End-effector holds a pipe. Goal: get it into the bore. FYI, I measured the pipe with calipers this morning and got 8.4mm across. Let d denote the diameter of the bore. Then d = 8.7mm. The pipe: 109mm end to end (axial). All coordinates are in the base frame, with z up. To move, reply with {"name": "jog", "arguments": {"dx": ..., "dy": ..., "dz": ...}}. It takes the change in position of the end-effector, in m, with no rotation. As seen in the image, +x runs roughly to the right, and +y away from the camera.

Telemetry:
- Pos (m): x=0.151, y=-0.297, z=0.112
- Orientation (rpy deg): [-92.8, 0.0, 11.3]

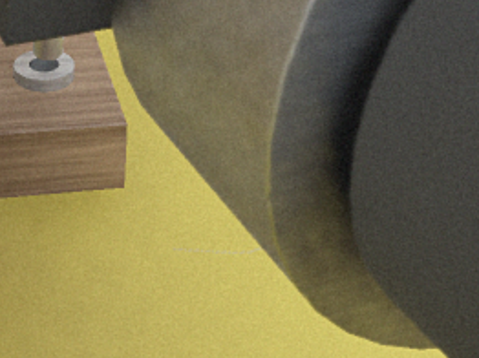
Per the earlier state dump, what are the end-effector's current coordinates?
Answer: x=0.151, y=-0.297, z=0.112
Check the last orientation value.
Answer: [-92.8, 0.0, 11.3]
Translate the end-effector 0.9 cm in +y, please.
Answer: {"name": "jog", "arguments": {"dx": 0.000, "dy": 0.009, "dz": 0.000}}
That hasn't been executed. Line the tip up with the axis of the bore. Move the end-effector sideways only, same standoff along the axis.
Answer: {"name": "jog", "arguments": {"dx": -0.001, "dy": 0.003, "dz": 0.000}}
